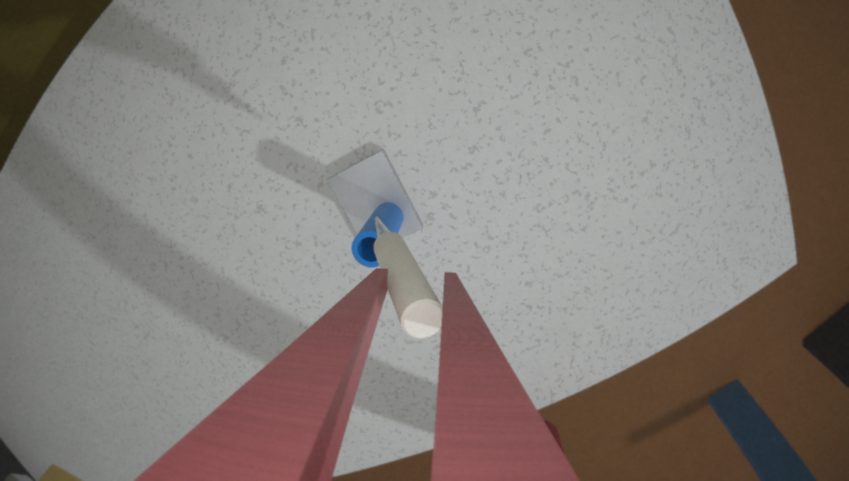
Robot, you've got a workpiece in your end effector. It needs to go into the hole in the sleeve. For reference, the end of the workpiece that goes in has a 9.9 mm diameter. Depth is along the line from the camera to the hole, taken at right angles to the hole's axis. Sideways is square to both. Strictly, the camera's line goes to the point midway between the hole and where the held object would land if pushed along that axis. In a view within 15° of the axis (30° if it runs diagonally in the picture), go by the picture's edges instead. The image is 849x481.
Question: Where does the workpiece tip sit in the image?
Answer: (376, 218)

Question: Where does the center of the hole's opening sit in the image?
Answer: (370, 249)

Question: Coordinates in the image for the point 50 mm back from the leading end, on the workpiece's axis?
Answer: (390, 249)

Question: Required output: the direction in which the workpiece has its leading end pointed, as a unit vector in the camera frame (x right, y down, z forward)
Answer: [-0.25, -0.34, 0.90]

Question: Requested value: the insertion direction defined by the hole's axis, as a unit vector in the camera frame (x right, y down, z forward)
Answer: [0.06, -0.32, 0.94]

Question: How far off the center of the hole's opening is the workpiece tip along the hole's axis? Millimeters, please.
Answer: 9 mm

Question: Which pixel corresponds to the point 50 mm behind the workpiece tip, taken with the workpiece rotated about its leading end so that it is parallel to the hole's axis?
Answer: (357, 247)

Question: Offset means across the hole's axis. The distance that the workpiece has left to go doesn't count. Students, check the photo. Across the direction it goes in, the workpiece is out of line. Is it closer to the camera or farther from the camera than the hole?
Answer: Closer

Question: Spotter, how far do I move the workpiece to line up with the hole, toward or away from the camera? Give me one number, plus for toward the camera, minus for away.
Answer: -23 mm

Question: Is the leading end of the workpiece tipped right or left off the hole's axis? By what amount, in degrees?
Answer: left, 16.1°

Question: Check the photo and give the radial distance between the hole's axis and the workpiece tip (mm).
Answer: 24 mm
